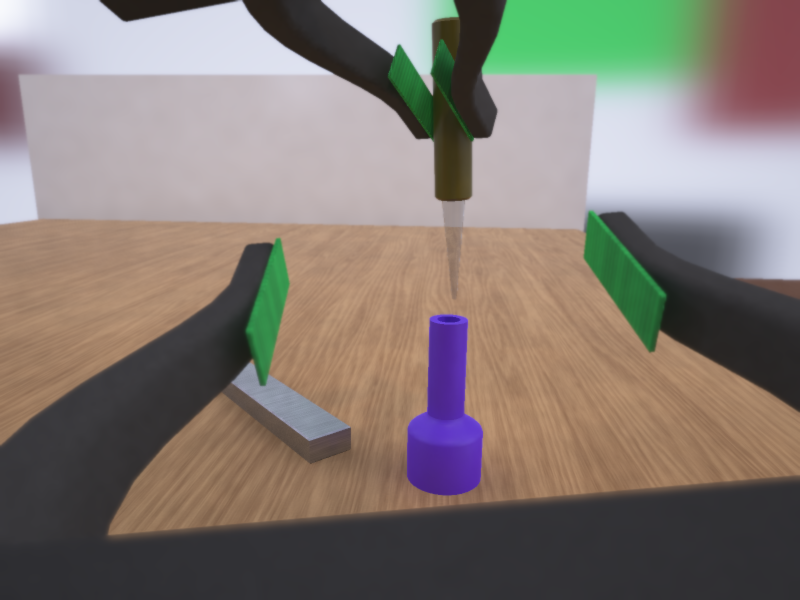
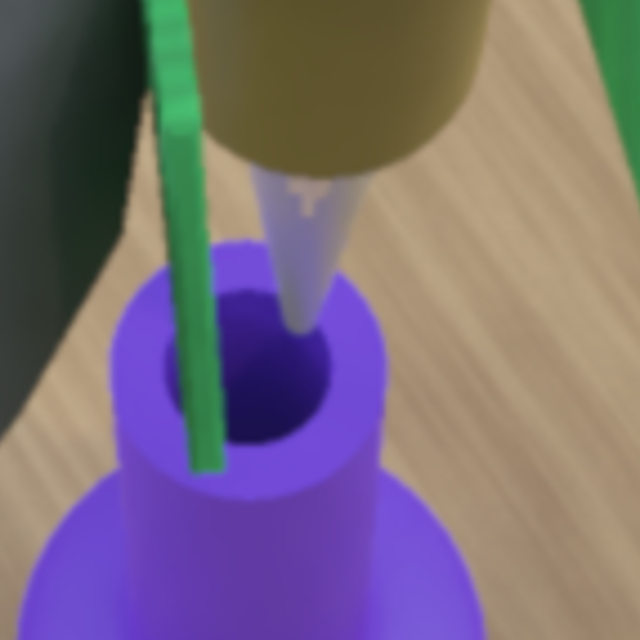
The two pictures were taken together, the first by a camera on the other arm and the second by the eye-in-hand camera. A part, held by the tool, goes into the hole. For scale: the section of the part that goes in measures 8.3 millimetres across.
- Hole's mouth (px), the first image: (448, 319)
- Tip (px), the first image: (454, 298)
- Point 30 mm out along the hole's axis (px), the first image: (451, 241)
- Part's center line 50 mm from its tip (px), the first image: (453, 162)
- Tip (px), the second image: (300, 317)
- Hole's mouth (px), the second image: (247, 367)
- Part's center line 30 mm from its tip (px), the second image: (315, 101)
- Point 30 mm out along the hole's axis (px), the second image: (245, 109)
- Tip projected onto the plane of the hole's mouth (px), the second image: (299, 384)
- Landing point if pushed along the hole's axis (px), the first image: (453, 321)
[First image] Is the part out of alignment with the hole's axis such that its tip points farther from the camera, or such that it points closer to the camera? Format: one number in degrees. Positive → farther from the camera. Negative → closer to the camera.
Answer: +5
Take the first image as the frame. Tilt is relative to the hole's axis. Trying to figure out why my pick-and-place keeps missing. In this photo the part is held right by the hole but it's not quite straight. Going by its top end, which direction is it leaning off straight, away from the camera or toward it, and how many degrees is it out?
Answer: Toward the camera, 5°
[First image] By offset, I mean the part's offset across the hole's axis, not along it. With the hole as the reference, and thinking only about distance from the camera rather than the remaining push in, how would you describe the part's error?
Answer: Closer to the camera than the target
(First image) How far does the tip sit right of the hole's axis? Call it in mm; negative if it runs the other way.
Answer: +2
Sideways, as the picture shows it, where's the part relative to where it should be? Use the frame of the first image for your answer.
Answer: Too far right
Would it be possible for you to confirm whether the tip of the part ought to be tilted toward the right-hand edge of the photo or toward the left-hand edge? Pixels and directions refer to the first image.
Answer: It ought to be tilted toward the left-hand edge.
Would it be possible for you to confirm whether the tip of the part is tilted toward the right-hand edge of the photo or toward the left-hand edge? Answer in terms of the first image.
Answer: It is tilted toward the right-hand edge.
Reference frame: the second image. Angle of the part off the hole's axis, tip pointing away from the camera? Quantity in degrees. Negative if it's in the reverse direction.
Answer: +6
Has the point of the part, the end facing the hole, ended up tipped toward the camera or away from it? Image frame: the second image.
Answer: Away from it
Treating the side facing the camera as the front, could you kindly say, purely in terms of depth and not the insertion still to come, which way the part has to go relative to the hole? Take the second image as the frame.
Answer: Toward the back
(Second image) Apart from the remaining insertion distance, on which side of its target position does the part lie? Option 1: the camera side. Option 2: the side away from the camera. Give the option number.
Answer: 1
